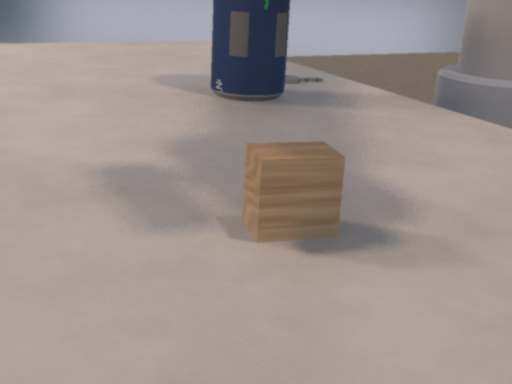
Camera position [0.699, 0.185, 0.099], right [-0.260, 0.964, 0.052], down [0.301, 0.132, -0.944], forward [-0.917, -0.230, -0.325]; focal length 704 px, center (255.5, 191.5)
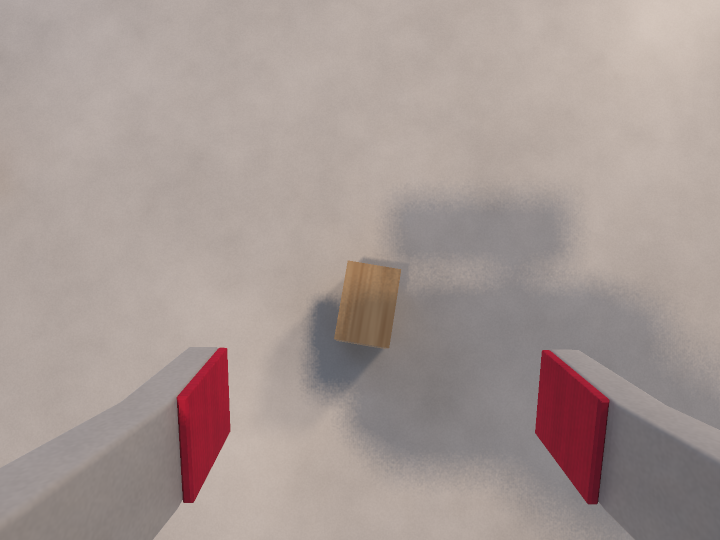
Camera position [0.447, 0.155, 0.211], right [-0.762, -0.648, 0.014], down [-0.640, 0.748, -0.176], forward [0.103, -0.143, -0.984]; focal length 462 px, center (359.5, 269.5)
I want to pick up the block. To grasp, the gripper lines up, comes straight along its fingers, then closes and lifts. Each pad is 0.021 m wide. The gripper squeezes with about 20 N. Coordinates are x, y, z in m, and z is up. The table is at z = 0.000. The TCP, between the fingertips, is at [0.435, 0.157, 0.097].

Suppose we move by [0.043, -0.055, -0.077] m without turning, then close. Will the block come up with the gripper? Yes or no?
No

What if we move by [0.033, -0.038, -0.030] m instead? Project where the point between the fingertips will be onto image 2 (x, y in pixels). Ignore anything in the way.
[375, 223]

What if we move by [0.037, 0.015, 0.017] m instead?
[205, 333]
